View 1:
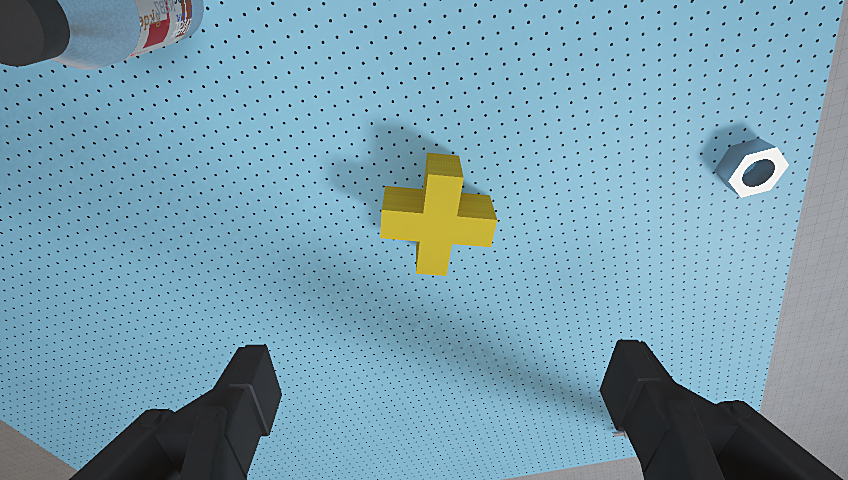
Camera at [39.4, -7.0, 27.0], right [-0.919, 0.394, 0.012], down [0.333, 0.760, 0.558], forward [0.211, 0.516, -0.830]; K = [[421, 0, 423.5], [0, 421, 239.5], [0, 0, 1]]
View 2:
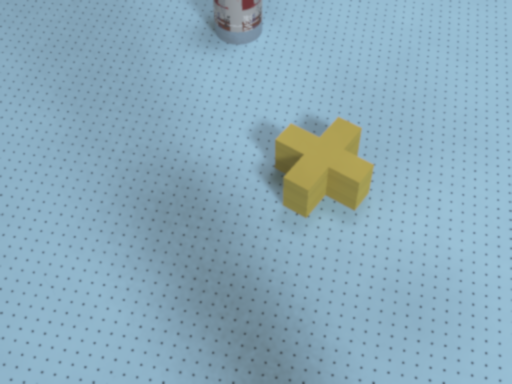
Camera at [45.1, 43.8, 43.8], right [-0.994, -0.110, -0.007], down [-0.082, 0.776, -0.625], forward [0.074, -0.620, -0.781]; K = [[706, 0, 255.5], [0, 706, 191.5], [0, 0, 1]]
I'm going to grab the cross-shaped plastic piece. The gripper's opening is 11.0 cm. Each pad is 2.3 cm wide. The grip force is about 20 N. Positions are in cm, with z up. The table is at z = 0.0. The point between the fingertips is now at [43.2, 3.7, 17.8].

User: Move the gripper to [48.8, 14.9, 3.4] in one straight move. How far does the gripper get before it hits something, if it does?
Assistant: All the way

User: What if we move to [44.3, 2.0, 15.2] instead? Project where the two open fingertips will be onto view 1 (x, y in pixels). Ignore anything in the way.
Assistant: [244, 293] and [544, 289]

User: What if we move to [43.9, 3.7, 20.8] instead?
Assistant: [224, 466] and [623, 460]

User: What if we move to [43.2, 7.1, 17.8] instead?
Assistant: [328, 425] and [622, 421]

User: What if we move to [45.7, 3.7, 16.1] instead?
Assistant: [232, 350] and [523, 346]
